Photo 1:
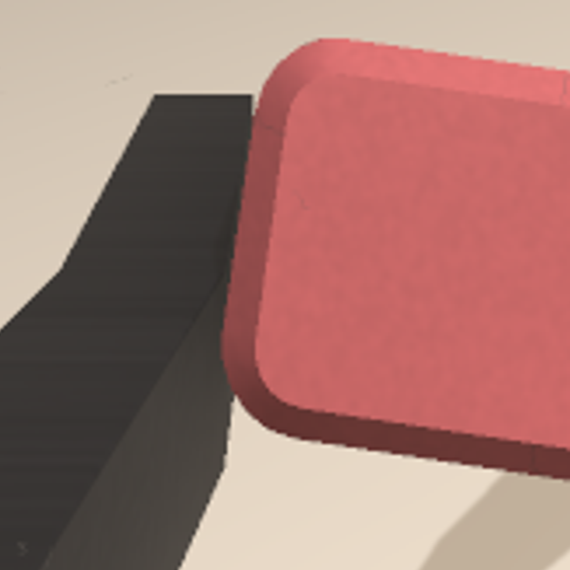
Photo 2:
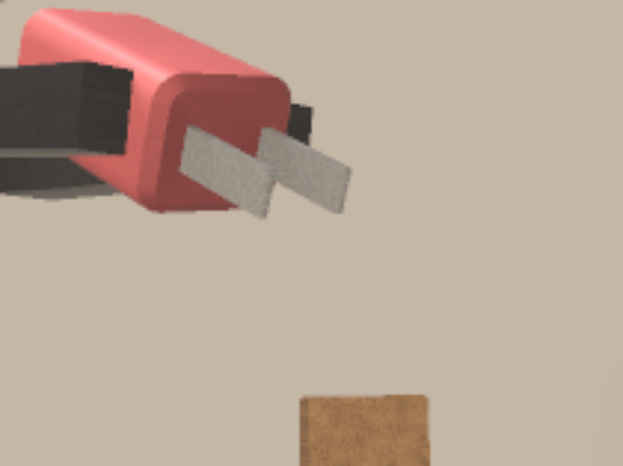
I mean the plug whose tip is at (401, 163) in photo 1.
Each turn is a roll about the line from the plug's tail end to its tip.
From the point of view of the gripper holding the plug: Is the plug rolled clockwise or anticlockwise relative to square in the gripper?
Clockwise
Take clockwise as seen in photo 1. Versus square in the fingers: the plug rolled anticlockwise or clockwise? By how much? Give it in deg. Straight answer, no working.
Clockwise, 8°
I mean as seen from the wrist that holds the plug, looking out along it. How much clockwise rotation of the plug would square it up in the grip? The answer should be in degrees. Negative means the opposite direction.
-8
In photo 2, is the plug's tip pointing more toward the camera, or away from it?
Toward
